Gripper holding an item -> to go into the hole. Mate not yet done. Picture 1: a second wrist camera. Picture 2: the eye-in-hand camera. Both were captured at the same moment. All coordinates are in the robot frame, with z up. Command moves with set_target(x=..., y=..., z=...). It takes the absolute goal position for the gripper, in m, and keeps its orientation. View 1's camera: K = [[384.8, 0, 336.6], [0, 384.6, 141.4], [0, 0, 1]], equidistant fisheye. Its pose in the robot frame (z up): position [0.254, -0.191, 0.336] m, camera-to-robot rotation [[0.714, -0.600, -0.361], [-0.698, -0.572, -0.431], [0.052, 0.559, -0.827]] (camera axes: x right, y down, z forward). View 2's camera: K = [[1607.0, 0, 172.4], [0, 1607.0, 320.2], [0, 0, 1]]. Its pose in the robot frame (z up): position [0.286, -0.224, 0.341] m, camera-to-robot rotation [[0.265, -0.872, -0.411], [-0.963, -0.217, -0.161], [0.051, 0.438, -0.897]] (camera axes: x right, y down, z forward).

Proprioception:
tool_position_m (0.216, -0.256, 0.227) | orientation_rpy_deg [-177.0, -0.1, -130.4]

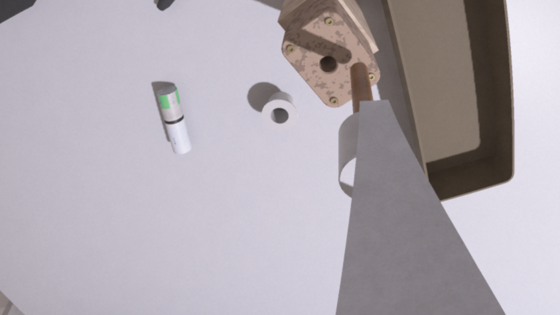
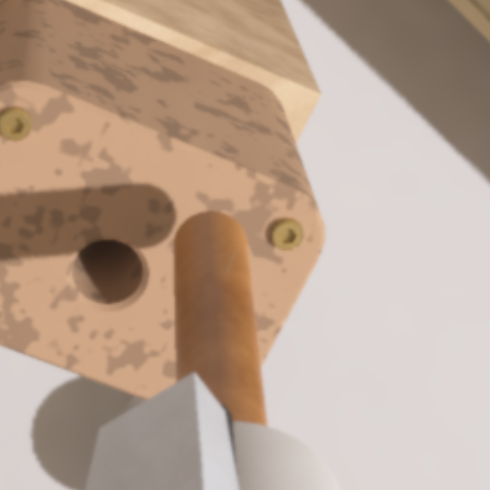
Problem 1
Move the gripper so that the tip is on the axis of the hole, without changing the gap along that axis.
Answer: set_target(x=0.205, y=-0.247, z=0.227)
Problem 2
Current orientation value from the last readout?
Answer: [-177.0, -0.1, -130.4]
